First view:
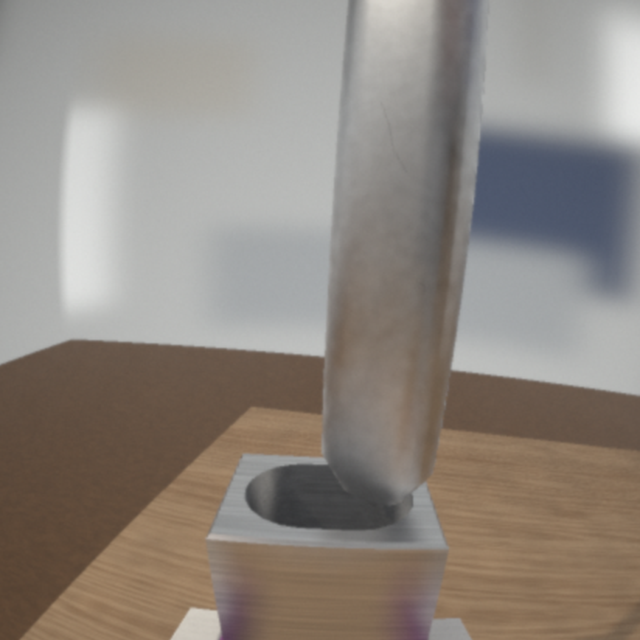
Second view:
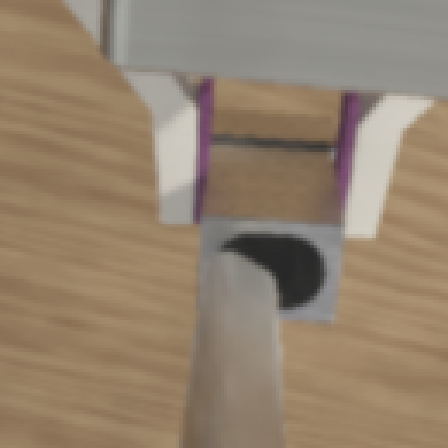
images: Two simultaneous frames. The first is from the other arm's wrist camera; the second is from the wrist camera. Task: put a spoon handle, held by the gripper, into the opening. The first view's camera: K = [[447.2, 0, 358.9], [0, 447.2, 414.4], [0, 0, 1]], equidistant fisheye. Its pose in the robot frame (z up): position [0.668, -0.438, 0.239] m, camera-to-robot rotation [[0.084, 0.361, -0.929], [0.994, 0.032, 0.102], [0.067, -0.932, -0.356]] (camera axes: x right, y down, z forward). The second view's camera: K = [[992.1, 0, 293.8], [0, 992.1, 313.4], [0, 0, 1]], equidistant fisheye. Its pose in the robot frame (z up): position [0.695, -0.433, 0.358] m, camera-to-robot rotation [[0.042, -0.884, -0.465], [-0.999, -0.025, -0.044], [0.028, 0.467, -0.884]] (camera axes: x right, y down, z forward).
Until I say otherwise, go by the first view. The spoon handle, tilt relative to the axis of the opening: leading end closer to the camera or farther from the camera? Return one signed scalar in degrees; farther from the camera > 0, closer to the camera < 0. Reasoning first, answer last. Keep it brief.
If it were straight, the spoon handle would be seen about 60° from end-on
It's seen about 54° from end-on
Its tail end leans 60 - 54 = 6° closer to the camera, so its leading end points farther from the camera
Answer: 6
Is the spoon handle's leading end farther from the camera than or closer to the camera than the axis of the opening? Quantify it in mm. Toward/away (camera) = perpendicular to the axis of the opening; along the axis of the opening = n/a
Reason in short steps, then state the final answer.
The first view: leading end at (373, 488), opening at (329, 493)
The second view: leading end at (239, 272), opening at (269, 271)
Let g be the gap along the axis, d the offset away from the first view's camera, and s the offset to the right in the first view
s ≈ 4.8 mm
In the first view it looks 0.7 mm out along the axis: 0.86 g + 0.52 d - 0.03 s = 0.7
In the second view it looks 0.0 mm out along the axis: 0.43 g + 0.89 d - 0.13 s = 0.0
Solving: g = 0.8 mm, d = 0.3 mm
Answer: Farther, 0.3 mm
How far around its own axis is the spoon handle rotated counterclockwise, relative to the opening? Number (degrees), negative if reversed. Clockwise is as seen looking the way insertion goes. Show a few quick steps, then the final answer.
Across its leading end, its midline runs from (344, 478) to (404, 498)
Matched to the opening, that would run from (340, 487) to (406, 489)
So it's rolled about 28° clockwise
Answer: -28
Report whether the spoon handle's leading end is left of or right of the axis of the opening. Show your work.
Leading end at (373, 488), opening at (329, 493)
Gap along the axis ≈ 0.8 mm
Pushed straight in, it lands at (373, 494)
Its miss has a component of 43.9 px right
Scale that way ≈ 9.21 px/mm
Offset = 43.9 / 9.21 = 4.8 mm
Answer: Right
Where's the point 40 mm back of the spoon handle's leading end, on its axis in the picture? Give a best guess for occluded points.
(411, 82)
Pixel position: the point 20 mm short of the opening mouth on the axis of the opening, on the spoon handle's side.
(338, 305)
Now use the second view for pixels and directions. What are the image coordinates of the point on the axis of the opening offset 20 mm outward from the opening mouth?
(270, 331)
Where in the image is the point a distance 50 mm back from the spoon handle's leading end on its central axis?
(234, 418)
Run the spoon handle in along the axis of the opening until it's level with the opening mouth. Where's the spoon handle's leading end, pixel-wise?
(239, 270)
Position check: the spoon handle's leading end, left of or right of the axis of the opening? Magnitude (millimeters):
Left, 4.8 mm
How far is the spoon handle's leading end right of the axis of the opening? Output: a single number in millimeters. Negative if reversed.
-4.8
